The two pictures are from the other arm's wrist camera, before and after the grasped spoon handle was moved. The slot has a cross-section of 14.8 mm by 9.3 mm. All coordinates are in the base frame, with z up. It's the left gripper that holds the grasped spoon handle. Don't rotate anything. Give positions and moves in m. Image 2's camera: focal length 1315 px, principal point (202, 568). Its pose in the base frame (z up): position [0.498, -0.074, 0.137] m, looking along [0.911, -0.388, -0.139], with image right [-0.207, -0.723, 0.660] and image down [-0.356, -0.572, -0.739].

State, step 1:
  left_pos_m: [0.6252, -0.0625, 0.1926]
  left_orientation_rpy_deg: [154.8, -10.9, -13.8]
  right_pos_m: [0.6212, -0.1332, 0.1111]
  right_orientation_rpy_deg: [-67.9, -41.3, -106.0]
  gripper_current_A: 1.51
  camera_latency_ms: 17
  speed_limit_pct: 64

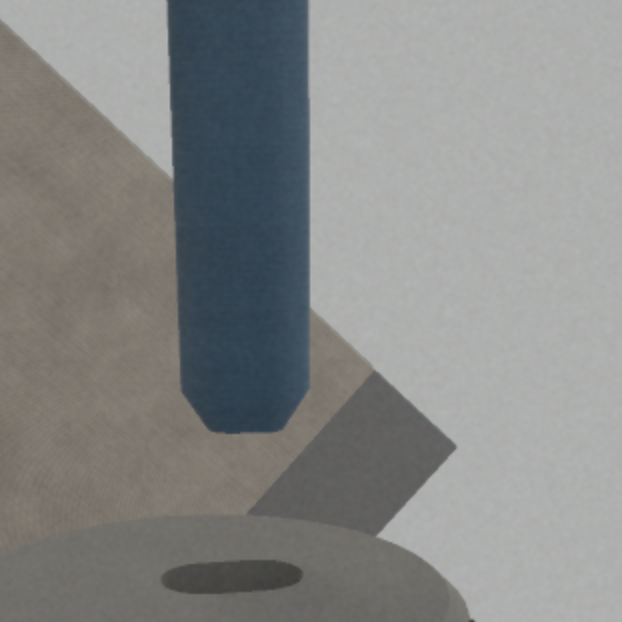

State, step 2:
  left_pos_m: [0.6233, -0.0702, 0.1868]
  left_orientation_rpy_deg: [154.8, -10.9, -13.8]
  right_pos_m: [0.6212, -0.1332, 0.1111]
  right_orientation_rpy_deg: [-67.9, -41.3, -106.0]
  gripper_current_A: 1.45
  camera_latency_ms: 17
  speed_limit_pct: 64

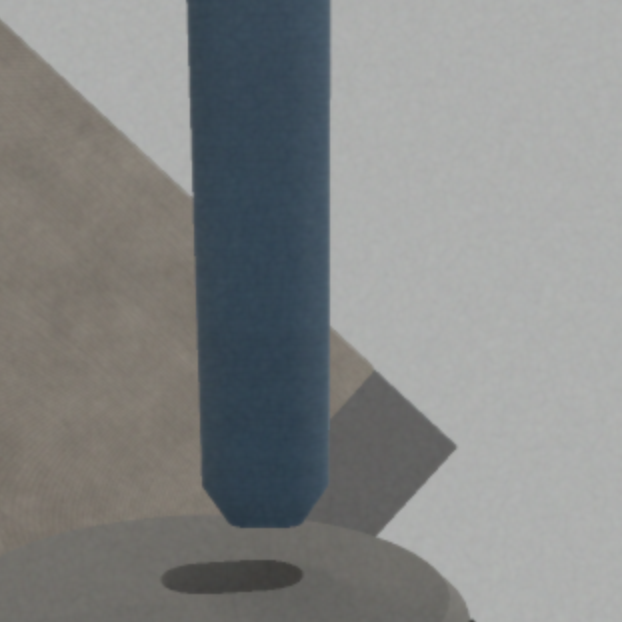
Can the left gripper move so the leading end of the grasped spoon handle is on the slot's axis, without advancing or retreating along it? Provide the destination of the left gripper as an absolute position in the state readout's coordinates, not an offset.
[0.6233, -0.0676, 0.1843]
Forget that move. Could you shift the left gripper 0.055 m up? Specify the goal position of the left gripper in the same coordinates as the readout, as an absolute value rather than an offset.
[0.6233, -0.0702, 0.2418]
